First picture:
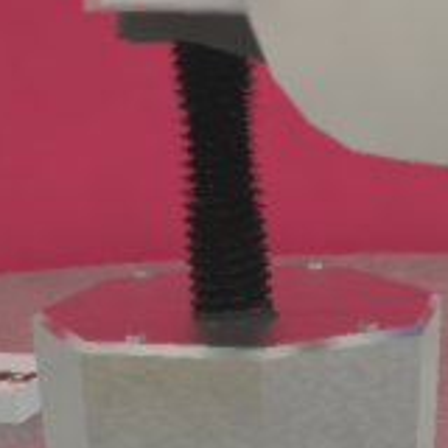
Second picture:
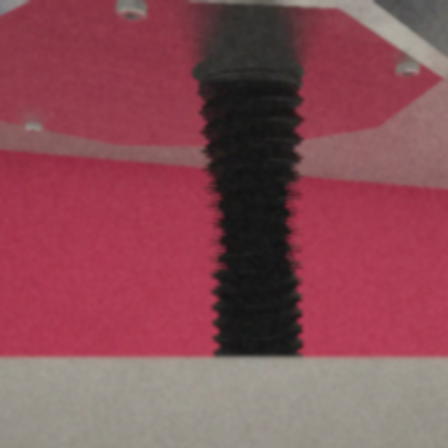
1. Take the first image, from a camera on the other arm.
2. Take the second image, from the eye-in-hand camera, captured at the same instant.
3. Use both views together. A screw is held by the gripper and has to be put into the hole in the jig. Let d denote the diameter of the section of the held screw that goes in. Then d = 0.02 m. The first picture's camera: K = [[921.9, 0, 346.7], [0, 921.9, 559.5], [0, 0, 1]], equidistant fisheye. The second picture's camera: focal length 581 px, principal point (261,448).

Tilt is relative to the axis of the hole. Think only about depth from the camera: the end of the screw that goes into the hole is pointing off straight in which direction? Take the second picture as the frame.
Toward the camera
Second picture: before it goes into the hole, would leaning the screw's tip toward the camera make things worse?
yes
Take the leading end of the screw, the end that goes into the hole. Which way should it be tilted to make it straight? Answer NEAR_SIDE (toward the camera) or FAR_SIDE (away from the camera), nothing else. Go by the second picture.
FAR_SIDE
